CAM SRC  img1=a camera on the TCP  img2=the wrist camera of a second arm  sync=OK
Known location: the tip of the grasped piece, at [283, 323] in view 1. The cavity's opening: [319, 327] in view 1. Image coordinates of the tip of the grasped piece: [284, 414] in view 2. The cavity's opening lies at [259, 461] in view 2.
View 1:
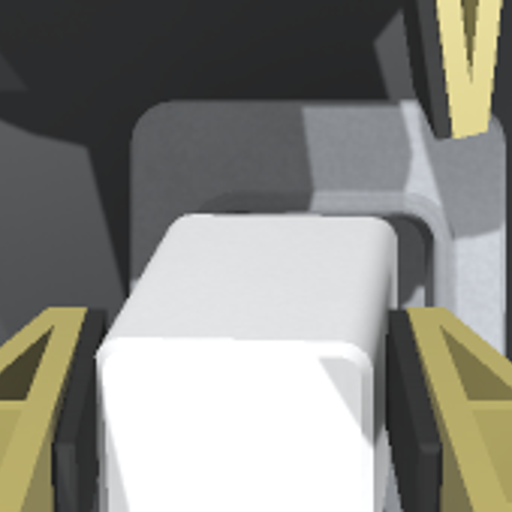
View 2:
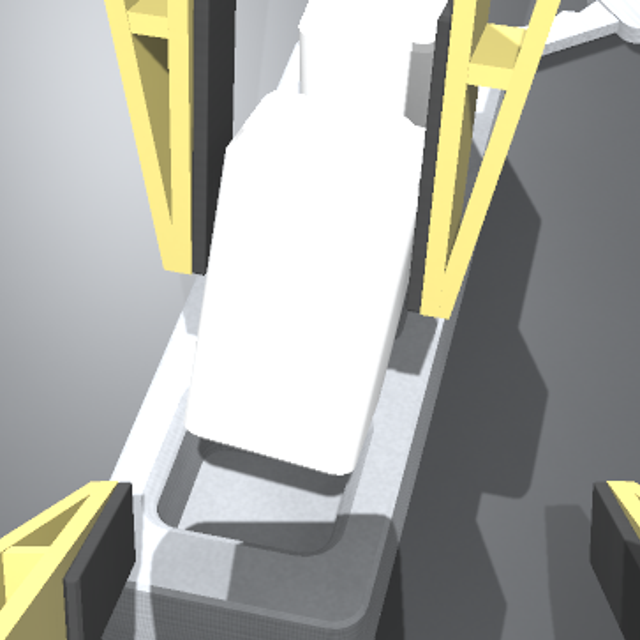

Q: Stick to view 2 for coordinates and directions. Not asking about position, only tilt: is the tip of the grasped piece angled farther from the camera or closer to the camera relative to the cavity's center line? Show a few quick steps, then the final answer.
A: Tip at [284, 414]
30 mm back along its center line: [325, 211]
If it were straight, that would be at [276, 247]
The difference has a component of 44.5 px farther from the camera
At about 5.77 px/mm, that's 44.5 / 5.77 = 7.7 mm
Its rear end leans asin(7.7 / 30) = 15° that way, so its tip points closer to the camera
Final answer: Closer
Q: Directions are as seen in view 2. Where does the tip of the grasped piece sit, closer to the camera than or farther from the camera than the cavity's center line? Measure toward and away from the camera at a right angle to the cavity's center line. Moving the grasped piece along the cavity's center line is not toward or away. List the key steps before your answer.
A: Tip at [284, 414], cavity at [259, 461]
Gap along the axis ≈ 12.0 mm
Pushed straight in, it lands at [286, 470]
Its miss has a component of 9.9 px closer to the camera
Scale that way ≈ 5.59 px/mm
Offset = 9.9 / 5.59 = 1.8 mm
Final answer: Closer
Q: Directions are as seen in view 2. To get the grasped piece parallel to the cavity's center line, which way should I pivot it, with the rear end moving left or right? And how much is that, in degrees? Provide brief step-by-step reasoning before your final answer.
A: Tip at [284, 414]
30 mm back along its center line: [325, 211]
If it were straight, that would be at [276, 247]
The difference has a component of 53.0 px right
At about 8.41 px/mm, that's 53.0 / 8.41 = 6.3 mm
Its rear end leans asin(6.3 / 30) = 12° that way, so its tip points left
Final answer: Left, 12 degrees
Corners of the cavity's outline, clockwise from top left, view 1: [202, 210], [437, 210], [437, 444], [202, 444]
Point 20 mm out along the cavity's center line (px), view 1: [327, 329]
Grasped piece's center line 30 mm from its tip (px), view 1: [247, 433]
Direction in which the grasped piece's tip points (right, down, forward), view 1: [0.12, -0.31, 0.94]
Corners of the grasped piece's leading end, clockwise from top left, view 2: [229, 356], [373, 396], [343, 478], [186, 434]
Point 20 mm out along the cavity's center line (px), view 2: [253, 365]
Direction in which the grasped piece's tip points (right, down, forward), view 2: [-0.20, 0.79, 0.58]
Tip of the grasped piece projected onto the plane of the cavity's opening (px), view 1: [281, 322]
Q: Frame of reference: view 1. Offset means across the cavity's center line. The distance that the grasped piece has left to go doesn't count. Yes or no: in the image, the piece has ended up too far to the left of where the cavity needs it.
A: Yes
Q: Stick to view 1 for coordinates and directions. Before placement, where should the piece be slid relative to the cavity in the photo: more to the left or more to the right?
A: It should be slid more to the right.
